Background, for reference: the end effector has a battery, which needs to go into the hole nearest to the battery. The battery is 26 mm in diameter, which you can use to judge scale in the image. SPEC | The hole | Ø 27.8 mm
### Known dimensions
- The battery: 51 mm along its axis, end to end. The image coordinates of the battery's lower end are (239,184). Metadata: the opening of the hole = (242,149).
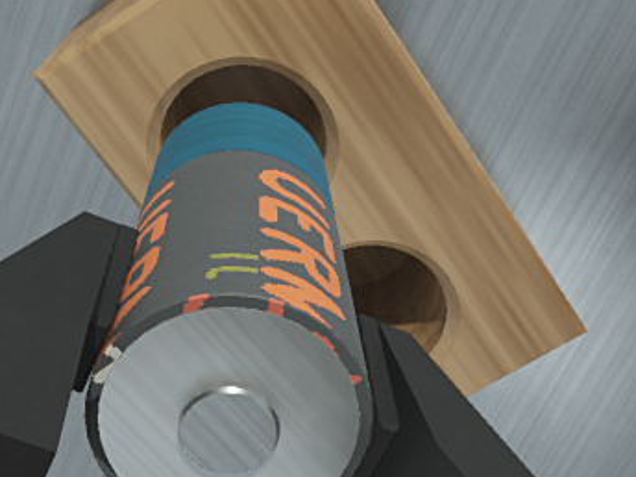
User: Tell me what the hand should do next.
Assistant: It's lined up and straight, so push it straight in.

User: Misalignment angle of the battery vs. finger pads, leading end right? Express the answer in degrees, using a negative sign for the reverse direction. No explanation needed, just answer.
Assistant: 0

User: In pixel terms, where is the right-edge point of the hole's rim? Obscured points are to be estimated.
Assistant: (327,154)

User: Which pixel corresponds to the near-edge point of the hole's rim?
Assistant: (247,68)

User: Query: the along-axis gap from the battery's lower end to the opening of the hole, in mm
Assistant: 12.8 mm

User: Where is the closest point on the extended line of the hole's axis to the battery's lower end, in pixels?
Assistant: (240,183)

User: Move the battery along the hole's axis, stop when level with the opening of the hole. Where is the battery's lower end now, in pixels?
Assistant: (242,149)
